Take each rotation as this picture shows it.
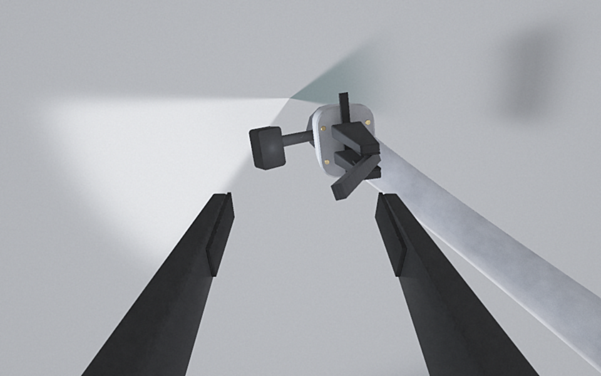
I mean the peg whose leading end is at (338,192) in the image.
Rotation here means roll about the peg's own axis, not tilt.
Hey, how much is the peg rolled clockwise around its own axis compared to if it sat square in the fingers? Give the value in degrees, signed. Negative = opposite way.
-15
